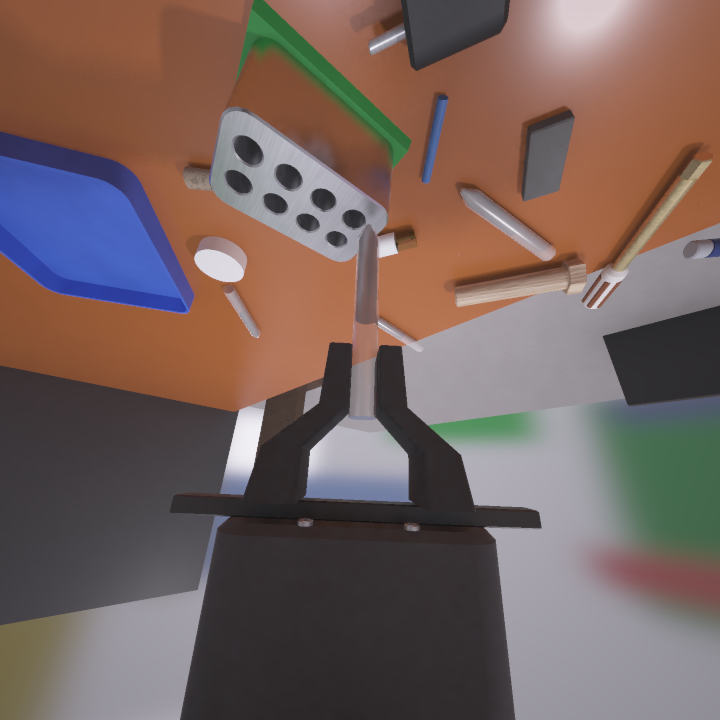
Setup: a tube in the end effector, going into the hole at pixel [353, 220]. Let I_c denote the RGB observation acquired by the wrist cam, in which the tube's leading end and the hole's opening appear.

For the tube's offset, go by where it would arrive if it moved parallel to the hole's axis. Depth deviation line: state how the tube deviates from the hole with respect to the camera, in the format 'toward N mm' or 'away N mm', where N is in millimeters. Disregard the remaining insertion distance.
toward 2.1 mm
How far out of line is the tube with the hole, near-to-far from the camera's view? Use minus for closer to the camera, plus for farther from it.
-2.1 mm
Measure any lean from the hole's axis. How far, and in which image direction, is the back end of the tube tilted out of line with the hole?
3° to the right
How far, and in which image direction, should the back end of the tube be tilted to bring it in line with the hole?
3° to the left
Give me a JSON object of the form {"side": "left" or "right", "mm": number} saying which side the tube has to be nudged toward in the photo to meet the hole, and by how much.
{"side": "left", "mm": 8.0}
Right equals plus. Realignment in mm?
-8.0 mm
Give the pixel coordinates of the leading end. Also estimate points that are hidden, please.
[369, 224]
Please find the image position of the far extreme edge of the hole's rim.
[353, 229]
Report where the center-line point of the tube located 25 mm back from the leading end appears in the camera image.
[367, 265]
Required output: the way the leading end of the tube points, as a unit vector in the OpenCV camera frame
[0.04, -0.94, 0.34]
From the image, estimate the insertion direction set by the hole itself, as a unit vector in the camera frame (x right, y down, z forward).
[0.10, -0.93, 0.34]
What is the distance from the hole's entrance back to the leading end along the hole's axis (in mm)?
3.6
